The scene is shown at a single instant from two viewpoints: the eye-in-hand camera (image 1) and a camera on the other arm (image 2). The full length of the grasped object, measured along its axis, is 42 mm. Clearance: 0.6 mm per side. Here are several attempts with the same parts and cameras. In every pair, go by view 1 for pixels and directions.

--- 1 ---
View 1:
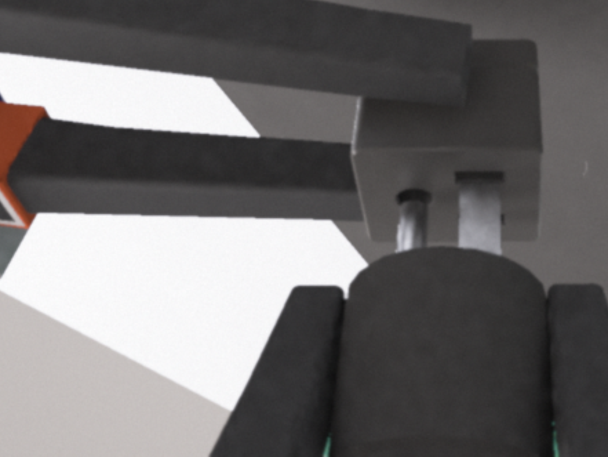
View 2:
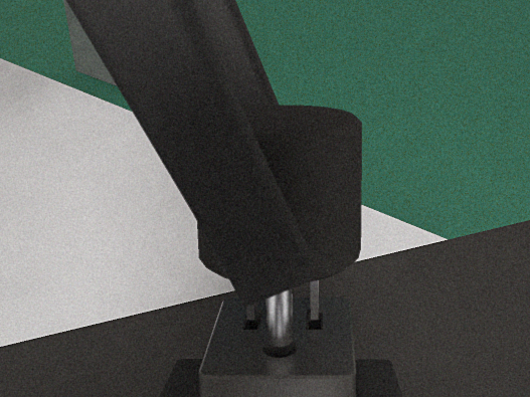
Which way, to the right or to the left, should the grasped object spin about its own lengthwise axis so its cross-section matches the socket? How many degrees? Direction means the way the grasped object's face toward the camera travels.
0.0°
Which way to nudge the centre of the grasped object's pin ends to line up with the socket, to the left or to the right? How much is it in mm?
0.0 mm

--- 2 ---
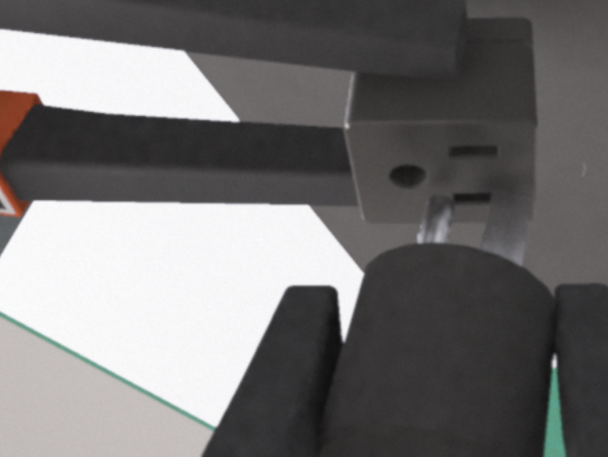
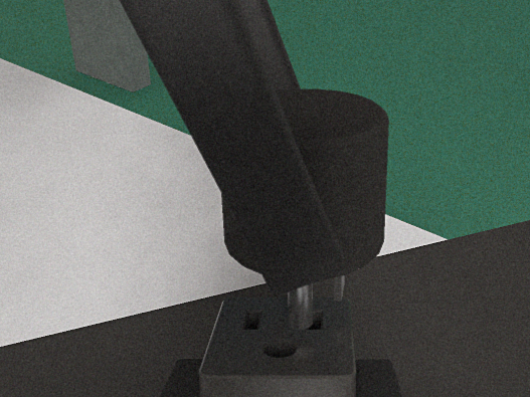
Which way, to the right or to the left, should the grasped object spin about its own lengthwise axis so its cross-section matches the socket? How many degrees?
Left, 7.6°
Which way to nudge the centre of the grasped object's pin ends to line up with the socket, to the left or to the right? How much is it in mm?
Left, 5.4 mm

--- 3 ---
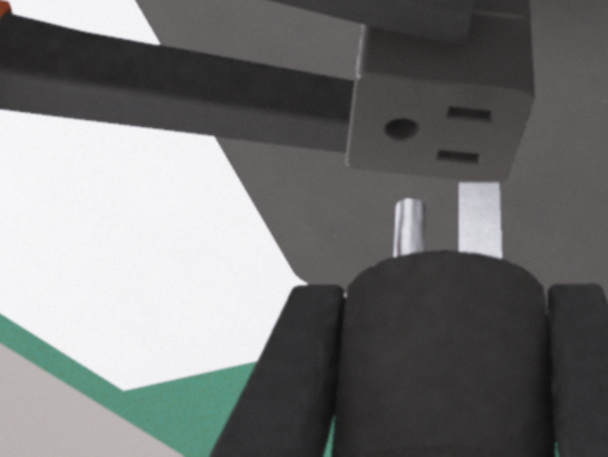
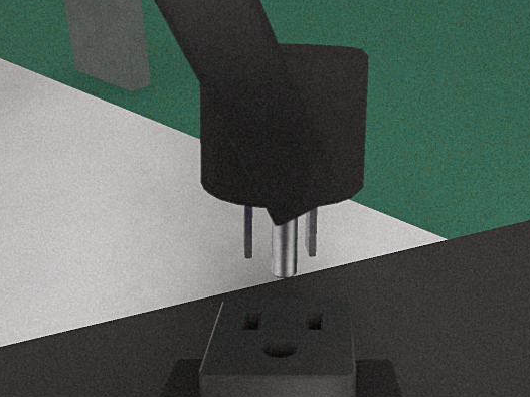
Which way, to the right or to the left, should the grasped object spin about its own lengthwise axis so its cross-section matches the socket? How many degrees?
Right, 8.5°
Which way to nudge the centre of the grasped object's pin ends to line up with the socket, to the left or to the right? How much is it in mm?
Left, 2.3 mm

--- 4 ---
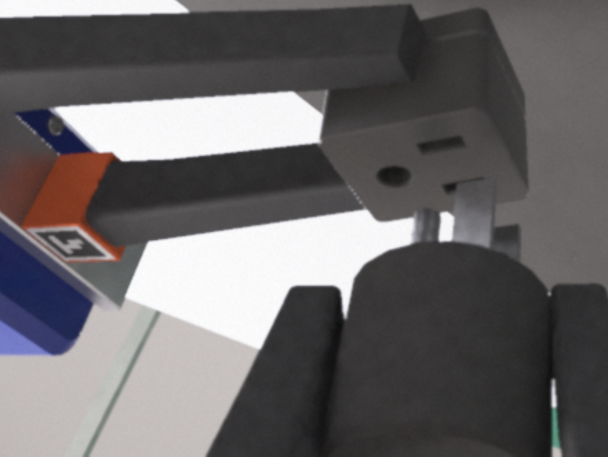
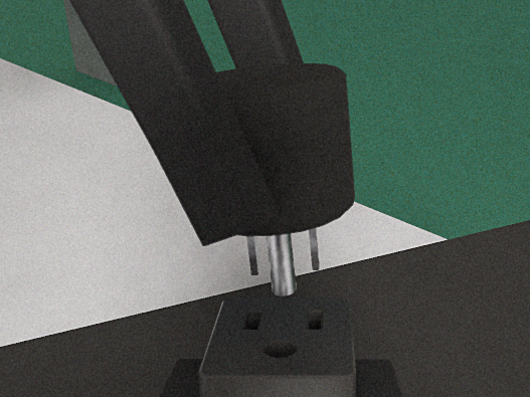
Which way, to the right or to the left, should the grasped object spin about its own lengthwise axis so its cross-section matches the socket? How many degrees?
Right, 1.9°
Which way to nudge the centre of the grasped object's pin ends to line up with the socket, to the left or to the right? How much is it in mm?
Left, 6.1 mm
